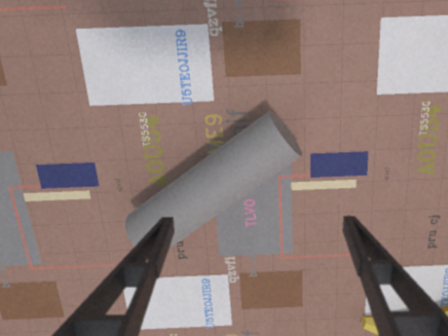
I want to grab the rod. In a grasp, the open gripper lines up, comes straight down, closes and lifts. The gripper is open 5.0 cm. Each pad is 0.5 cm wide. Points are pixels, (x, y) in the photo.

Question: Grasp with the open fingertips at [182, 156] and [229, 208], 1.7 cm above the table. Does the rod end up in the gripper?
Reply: Yes.
